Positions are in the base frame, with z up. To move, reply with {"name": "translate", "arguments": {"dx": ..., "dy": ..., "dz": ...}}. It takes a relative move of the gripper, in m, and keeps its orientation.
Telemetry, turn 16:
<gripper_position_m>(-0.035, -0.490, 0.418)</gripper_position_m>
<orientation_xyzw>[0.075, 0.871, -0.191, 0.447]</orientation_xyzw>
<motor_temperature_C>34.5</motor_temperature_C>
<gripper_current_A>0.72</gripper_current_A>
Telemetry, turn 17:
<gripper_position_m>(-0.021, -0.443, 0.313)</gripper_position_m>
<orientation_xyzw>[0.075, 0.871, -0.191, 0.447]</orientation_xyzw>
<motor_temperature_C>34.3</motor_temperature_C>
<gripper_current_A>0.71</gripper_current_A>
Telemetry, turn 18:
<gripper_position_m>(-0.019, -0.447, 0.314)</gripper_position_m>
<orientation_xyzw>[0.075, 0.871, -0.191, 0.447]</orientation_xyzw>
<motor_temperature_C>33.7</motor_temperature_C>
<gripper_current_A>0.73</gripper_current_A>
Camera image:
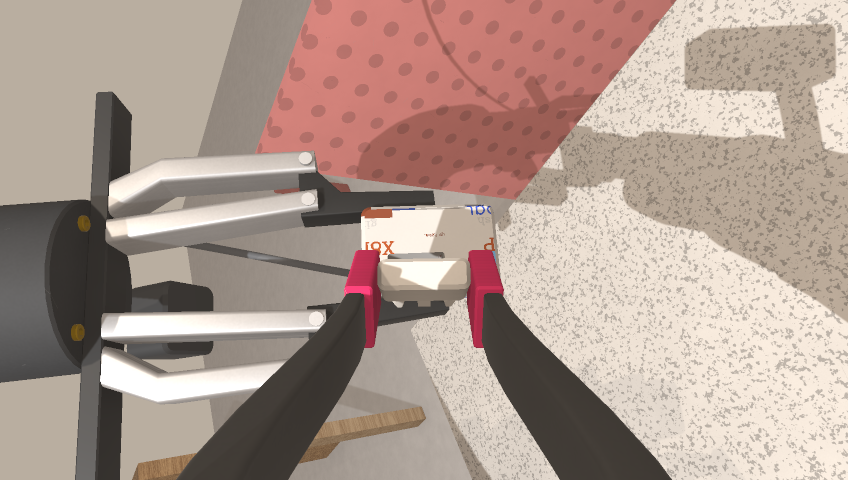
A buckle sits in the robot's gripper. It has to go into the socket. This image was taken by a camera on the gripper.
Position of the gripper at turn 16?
(-0.035, -0.490, 0.418)
